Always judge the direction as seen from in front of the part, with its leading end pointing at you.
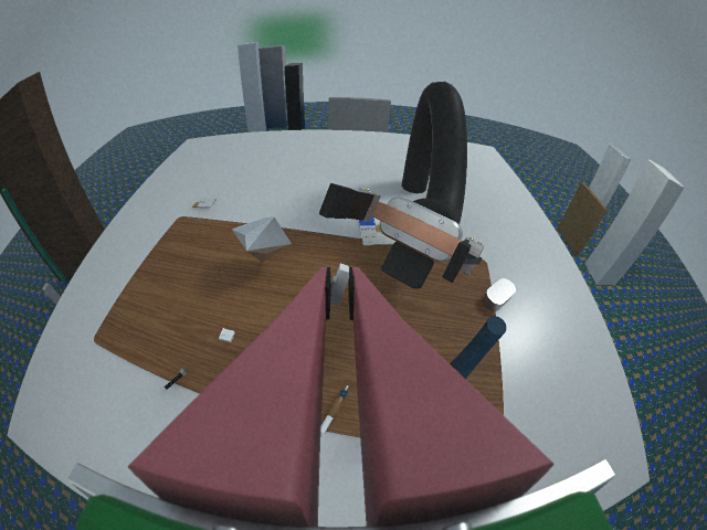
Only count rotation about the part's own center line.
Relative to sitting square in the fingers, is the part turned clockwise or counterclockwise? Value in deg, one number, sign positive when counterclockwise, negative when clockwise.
19
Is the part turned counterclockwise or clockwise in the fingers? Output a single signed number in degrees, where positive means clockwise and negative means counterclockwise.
-19
